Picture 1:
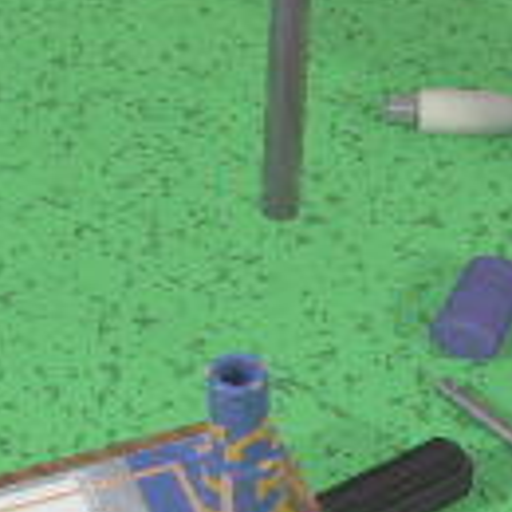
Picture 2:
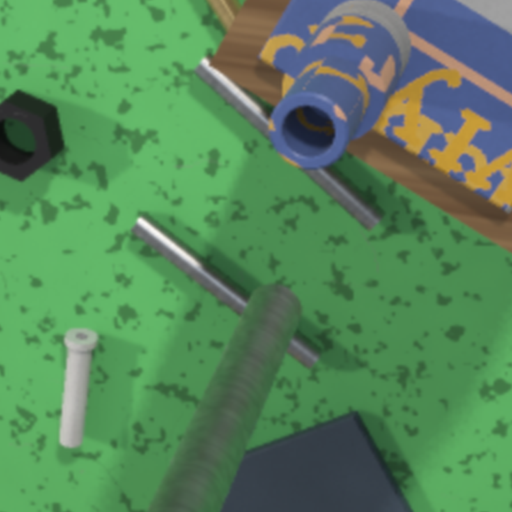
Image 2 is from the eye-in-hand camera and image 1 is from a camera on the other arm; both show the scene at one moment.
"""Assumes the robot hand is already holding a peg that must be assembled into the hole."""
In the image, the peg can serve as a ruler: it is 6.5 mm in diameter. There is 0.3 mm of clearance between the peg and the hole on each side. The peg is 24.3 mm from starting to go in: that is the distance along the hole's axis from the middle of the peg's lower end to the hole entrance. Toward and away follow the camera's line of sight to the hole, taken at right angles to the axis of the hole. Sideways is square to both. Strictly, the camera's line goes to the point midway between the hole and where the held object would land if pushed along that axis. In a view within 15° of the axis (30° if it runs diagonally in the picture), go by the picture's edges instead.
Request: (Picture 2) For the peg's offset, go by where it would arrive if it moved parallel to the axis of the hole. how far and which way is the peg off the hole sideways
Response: 7.3 mm right
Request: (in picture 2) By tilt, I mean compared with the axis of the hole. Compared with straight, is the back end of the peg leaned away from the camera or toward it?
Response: Away from the camera
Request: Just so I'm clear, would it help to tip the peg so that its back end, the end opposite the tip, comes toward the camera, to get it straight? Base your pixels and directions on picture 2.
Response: Yes
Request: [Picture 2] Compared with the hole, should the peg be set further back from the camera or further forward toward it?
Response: Further forward
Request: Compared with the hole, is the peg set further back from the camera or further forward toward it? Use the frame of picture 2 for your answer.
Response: Further back
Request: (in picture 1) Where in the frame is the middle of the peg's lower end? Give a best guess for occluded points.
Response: [280, 211]
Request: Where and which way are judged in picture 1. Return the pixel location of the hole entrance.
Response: [237, 370]
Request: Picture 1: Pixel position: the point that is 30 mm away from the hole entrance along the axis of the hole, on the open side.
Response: [229, 223]
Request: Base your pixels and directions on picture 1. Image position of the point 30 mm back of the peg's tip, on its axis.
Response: [288, 45]
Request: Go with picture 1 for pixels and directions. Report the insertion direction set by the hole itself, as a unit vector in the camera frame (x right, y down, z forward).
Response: [-0.02, 0.80, 0.59]
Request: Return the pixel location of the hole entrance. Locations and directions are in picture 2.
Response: [308, 132]
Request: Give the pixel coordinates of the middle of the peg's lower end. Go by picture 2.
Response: [275, 307]
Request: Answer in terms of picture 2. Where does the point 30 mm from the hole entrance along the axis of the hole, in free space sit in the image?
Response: [253, 217]
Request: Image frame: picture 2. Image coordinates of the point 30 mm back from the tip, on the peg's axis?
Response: [208, 456]
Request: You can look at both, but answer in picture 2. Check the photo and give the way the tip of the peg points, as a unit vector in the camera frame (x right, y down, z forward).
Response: [0.24, -0.45, 0.86]
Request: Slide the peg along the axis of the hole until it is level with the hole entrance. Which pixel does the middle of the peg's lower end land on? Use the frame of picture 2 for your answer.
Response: [316, 229]
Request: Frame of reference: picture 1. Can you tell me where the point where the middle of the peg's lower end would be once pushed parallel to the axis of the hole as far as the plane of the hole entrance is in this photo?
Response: [283, 328]
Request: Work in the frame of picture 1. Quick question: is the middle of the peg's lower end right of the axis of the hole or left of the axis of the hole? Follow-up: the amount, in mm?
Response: right, 8.2 mm
